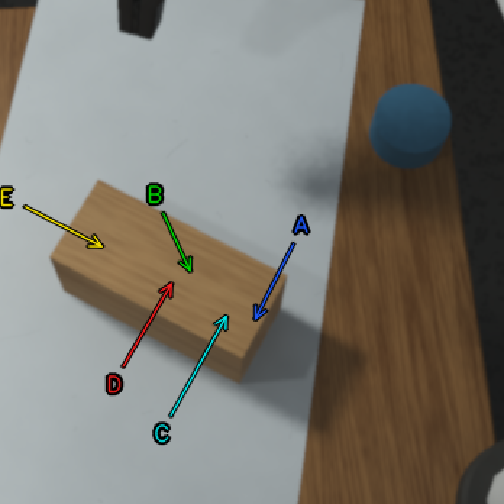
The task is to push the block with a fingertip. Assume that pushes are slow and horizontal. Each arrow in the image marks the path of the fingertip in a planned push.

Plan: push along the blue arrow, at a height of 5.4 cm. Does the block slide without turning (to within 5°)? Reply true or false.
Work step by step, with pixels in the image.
The push goes from (293, 243) to (255, 318).
In the image, it goes mostly down.
The center of mass is at (170, 283). Projected to the push's height, it's at (169, 274).
The push's line passes right of the center of mass.
Pushing down, right of the center of mass, turns it clockwise.
Answer: false
